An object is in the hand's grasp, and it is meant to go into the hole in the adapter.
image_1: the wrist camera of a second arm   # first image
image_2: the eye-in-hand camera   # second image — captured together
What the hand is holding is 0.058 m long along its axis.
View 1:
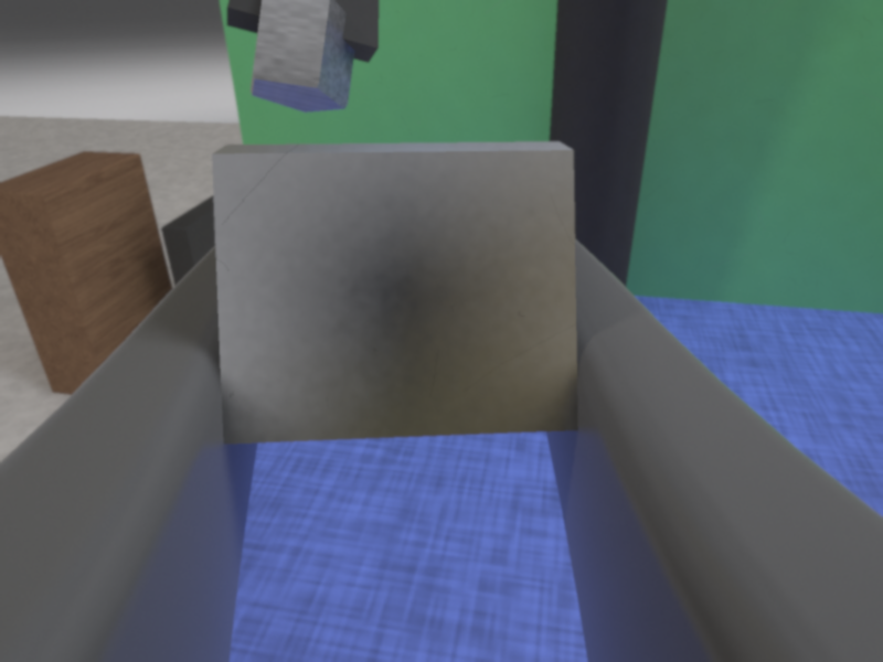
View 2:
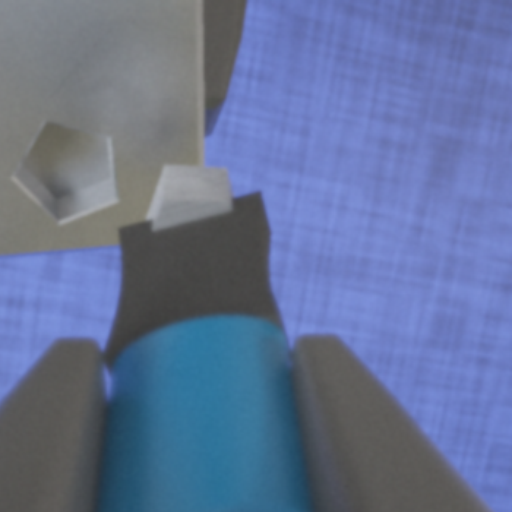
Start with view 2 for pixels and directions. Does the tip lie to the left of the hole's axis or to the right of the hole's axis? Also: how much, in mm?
Right, 14.3 mm

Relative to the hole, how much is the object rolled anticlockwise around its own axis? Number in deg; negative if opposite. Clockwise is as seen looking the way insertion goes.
15

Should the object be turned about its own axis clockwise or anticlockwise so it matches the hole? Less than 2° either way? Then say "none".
Clockwise

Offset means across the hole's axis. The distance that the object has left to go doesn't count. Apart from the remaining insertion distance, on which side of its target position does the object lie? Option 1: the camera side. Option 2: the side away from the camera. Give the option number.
2

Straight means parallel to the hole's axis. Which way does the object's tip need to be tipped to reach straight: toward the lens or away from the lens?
Toward the lens, by 2°.

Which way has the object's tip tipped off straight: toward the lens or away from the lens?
Away from the lens, by 2°.

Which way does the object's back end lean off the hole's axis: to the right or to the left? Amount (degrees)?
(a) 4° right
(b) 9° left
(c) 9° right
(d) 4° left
b

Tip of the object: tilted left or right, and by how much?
Right by 9°
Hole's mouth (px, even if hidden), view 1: (419, 189)
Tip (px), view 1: (295, 97)
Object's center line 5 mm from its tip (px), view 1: (300, 55)
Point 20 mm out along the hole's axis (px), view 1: (414, 22)
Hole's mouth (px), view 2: (69, 173)
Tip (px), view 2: (194, 204)
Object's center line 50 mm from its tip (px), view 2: (201, 478)
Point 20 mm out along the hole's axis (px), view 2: (81, 246)
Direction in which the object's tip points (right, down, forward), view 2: [-0.06, -0.65, 0.76]
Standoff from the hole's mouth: 11.2 mm
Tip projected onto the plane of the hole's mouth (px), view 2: (180, 167)
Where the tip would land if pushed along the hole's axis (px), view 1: (298, 191)

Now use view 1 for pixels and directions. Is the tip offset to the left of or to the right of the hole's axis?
Left

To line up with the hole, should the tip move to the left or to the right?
Right

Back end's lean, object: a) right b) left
a

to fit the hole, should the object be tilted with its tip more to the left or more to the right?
right
